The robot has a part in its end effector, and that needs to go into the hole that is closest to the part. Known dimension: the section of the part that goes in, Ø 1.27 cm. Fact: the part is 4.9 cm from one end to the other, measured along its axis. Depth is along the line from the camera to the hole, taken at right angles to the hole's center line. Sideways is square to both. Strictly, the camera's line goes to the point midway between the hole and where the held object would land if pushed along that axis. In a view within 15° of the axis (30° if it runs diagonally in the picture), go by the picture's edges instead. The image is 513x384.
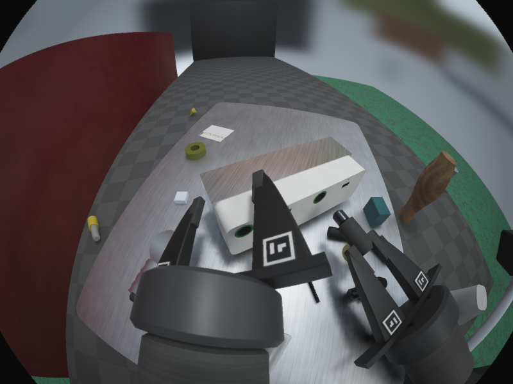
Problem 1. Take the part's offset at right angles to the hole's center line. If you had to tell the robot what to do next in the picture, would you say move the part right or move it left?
I'd say move it left.
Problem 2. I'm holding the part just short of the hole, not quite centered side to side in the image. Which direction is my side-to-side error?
Rightward.
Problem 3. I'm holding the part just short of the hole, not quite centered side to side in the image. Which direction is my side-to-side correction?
Leftward.
